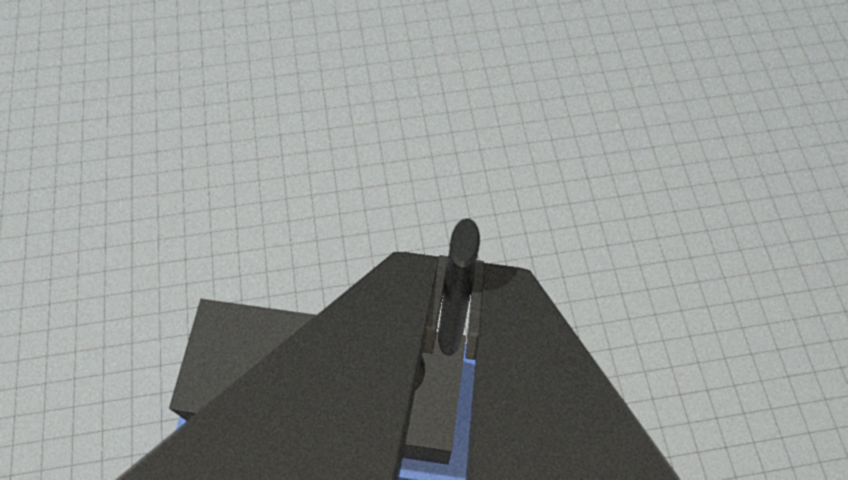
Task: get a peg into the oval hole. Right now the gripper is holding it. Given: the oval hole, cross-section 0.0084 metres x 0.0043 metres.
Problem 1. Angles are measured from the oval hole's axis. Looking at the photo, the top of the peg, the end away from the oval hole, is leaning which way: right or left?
right
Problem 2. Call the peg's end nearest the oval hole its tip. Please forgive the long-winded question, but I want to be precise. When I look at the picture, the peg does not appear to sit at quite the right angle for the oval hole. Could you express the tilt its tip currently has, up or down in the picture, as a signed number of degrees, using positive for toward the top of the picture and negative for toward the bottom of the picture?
-11°
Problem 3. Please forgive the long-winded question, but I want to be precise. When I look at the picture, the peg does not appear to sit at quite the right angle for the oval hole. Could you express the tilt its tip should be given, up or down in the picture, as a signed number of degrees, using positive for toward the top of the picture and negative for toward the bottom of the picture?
+11°
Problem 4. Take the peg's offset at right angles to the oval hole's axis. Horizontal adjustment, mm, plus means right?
-6 mm
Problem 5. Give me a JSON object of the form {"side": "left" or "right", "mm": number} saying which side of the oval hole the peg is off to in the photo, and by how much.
{"side": "right", "mm": 6}
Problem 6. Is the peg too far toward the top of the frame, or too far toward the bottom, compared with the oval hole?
Too far toward the bottom
